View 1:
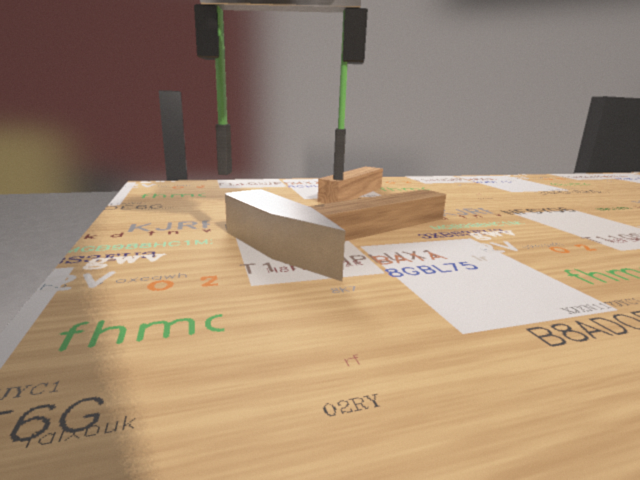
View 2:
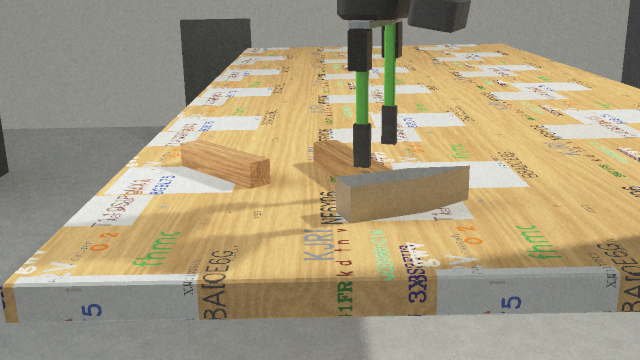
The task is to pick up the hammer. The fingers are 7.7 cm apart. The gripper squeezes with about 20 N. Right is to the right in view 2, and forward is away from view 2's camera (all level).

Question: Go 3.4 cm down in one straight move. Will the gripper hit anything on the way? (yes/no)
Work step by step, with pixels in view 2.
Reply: Path of the gripper's tip: (376, 154) to (376, 191)
Height above the table: 4.9 cm to 1.5 cm
After 1.8 cm, a finger hits the hammer at (355, 185).
Answer: yes
